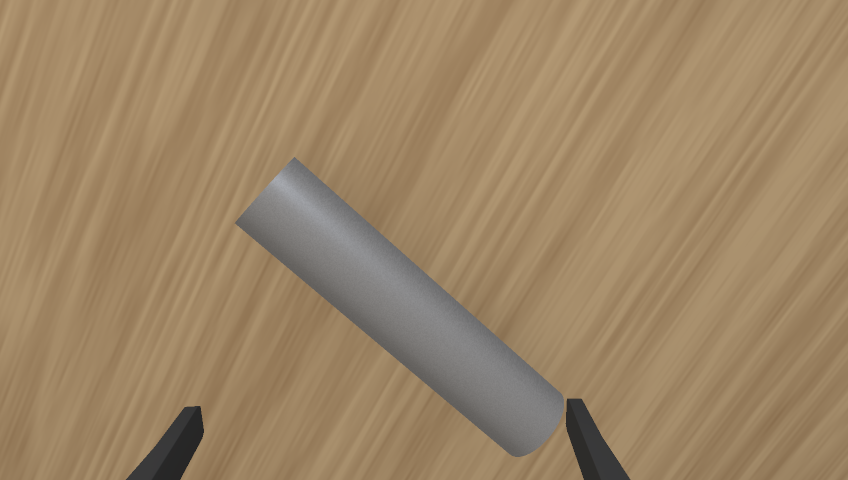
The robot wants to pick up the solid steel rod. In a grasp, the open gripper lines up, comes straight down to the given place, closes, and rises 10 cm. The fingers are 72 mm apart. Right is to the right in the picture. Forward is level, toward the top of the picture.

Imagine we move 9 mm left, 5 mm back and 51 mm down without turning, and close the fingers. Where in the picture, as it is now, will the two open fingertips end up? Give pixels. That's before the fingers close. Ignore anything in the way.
[229, 331] and [492, 326]

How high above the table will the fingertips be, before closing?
15 mm

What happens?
It slips out of the fingers as they lift.

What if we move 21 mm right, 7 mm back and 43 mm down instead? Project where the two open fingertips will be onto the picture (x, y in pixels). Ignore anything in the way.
[338, 352] and [613, 347]

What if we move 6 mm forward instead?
[199, 391] and [568, 384]

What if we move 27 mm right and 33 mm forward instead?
[331, 261] and [726, 252]

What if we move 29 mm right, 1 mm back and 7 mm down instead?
[351, 403] and [698, 395]
